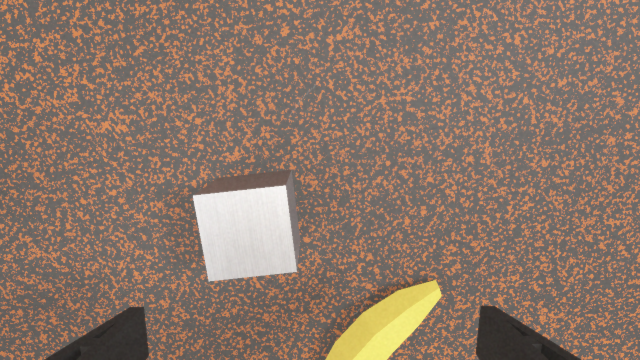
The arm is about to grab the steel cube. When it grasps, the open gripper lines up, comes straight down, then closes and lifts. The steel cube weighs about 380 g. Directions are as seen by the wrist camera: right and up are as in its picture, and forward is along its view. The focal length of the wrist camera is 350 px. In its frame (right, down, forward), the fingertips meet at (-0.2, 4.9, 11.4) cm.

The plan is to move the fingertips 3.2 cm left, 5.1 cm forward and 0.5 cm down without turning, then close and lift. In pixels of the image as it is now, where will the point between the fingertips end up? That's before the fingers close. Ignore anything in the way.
(248, 293)

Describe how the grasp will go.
The fingers miss it, and close on air.

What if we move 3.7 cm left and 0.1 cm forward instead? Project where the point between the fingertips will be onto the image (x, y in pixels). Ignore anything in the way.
(202, 329)

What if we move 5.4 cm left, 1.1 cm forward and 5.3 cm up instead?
(163, 167)
